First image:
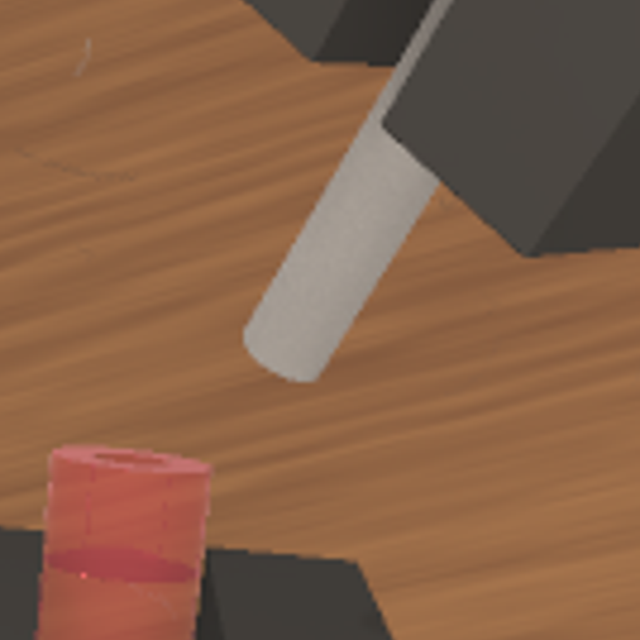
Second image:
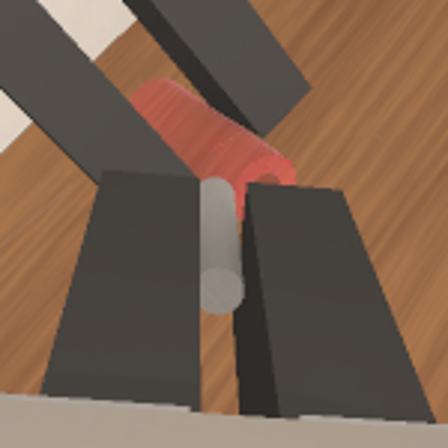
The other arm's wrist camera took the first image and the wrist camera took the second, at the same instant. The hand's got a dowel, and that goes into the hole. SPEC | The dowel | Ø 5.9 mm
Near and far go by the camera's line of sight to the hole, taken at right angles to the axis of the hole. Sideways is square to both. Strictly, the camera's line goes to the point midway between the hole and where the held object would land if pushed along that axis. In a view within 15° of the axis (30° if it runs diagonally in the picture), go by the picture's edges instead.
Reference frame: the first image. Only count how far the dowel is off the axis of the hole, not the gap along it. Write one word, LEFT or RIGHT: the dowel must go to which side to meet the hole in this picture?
LEFT
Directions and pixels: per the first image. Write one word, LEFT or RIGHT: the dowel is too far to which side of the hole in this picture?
RIGHT
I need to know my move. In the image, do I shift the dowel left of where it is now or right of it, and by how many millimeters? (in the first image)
Left of it, 10 mm
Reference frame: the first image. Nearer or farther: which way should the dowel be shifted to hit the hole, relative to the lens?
Farther
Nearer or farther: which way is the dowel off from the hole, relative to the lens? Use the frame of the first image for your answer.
Nearer
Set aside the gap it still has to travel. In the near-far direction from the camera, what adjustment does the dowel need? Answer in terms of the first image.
Move it farther from the camera.
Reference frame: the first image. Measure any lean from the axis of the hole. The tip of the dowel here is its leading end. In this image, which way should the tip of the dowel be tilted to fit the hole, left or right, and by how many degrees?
Right, 21 degrees
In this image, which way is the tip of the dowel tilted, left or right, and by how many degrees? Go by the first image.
Left, 21 degrees
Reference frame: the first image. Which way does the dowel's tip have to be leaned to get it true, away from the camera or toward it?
Toward
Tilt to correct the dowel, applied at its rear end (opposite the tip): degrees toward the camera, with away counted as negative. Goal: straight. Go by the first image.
-27°
